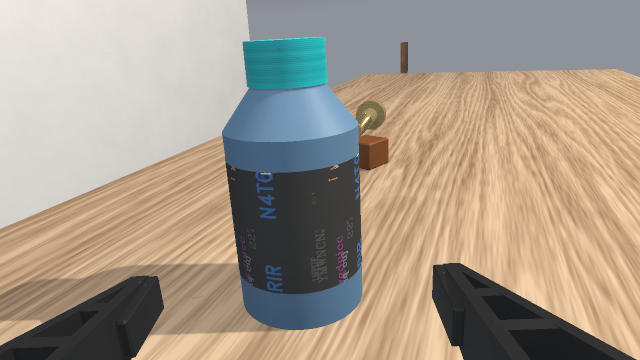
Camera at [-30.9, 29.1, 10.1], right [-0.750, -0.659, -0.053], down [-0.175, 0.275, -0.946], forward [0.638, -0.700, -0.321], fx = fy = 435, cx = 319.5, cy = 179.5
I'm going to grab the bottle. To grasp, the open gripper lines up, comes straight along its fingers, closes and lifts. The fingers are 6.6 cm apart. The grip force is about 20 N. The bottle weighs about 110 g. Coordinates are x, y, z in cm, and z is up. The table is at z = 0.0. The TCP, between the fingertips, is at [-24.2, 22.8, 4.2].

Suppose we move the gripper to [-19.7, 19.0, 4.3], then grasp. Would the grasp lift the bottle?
Yes

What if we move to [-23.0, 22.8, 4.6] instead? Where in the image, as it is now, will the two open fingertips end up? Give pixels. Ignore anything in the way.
[136, 264] and [391, 254]

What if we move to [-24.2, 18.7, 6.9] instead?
[274, 150] and [502, 139]

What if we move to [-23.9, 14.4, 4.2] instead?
[357, 190] and [530, 182]

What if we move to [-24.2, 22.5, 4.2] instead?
[171, 286] and [437, 276]

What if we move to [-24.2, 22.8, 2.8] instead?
[171, 339] and [430, 330]
